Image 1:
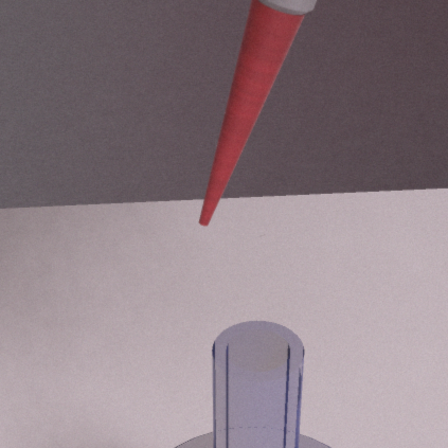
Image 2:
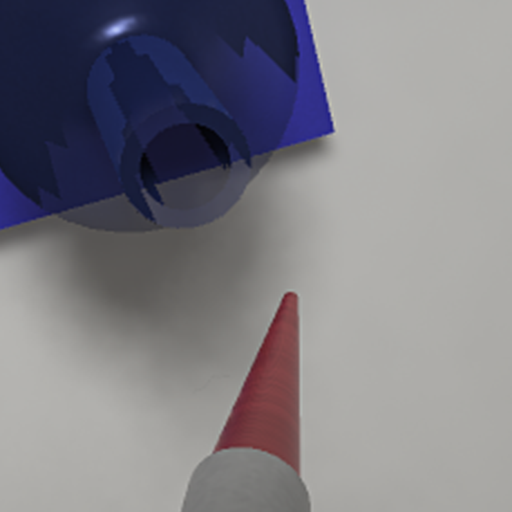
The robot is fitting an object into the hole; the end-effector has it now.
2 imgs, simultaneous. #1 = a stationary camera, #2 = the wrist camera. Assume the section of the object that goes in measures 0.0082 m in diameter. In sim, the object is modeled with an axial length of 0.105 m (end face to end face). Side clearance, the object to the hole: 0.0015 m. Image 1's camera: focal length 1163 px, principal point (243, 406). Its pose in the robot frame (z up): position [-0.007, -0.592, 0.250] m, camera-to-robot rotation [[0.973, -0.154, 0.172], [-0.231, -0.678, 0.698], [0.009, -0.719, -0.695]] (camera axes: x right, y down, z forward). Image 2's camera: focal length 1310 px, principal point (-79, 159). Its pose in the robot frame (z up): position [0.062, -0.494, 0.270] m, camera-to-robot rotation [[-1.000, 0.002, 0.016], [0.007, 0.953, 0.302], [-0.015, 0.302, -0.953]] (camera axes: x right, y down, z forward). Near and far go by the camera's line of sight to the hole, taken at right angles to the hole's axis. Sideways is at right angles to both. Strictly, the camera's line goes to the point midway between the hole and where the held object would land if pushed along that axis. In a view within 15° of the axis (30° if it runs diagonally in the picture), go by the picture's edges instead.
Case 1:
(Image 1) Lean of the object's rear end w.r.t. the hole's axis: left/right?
Right
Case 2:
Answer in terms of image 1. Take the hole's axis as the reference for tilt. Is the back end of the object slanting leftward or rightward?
It slants rightward.
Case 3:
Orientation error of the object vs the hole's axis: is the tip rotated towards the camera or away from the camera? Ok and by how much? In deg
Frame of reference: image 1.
7.3 degrees towards
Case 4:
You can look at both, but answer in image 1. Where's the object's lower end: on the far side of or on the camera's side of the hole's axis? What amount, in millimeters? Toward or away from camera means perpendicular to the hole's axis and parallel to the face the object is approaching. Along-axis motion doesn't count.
6 mm to the far side
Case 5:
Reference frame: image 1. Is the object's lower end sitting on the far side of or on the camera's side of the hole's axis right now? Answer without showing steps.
Far side
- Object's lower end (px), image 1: (203, 223)
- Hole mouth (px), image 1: (258, 350)
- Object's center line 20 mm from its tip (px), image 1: (241, 113)
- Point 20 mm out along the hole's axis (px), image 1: (260, 257)
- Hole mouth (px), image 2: (185, 166)
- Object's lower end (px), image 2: (291, 298)
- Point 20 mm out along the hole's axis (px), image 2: (217, 223)
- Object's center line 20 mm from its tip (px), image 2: (271, 388)
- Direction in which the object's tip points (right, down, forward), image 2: [0.34, -0.33, 0.88]
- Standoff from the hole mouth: 23 mm
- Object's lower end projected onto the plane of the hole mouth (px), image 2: (244, 225)
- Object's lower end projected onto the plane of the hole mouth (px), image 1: (205, 329)
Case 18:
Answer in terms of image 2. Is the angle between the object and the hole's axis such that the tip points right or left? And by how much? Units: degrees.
17.5 degrees right
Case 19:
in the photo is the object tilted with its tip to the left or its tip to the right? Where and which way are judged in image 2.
right
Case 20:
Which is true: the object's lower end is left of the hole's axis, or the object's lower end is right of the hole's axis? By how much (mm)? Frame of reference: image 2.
3 mm right
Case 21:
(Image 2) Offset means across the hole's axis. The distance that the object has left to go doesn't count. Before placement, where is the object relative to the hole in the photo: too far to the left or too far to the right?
It's too far to the right.
